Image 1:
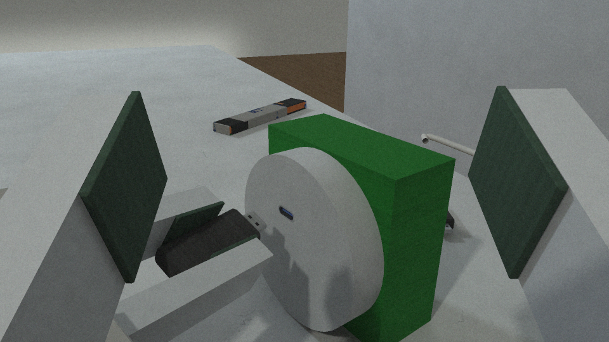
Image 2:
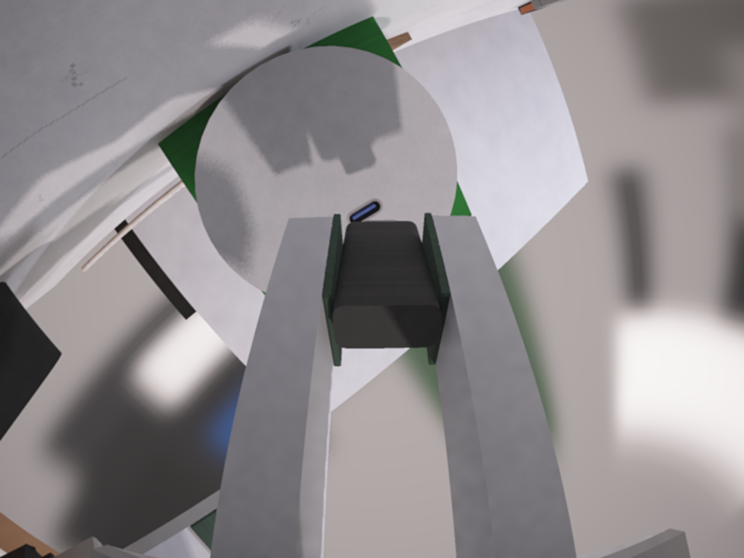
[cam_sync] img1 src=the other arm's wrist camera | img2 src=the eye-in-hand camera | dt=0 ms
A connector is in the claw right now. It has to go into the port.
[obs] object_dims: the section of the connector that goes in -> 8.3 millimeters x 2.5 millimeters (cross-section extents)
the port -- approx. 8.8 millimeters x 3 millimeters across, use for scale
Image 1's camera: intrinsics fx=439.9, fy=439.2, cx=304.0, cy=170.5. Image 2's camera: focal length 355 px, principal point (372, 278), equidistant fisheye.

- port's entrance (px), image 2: (364, 212)
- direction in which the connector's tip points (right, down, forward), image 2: [0.00, -0.50, 0.86]
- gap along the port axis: 11.0 mm
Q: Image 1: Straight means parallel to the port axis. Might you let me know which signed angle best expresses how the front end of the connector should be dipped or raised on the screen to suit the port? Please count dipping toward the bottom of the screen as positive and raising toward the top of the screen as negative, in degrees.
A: +9°
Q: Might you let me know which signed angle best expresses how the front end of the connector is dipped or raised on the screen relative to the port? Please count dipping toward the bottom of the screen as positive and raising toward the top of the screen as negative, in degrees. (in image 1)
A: -9°
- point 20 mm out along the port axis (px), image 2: (387, 233)
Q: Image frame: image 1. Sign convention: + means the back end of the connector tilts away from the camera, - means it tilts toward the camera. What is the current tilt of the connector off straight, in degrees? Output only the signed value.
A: -13
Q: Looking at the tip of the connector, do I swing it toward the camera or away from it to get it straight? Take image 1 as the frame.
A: Toward
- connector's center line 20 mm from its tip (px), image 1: (216, 244)
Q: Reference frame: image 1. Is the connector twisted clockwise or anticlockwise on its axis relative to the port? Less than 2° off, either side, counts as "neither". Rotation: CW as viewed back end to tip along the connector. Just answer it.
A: clockwise
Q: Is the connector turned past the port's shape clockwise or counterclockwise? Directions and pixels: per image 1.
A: clockwise
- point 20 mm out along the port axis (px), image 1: (237, 230)
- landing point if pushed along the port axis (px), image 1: (284, 210)
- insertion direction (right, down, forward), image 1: [0.79, -0.23, 0.56]
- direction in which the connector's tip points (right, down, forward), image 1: [0.60, -0.32, 0.73]
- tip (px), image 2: (380, 224)
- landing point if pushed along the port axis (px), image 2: (369, 214)
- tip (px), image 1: (259, 219)
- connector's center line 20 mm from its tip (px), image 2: (383, 266)
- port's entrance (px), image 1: (286, 213)
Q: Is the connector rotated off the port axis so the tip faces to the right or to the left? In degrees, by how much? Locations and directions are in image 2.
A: right, 14°
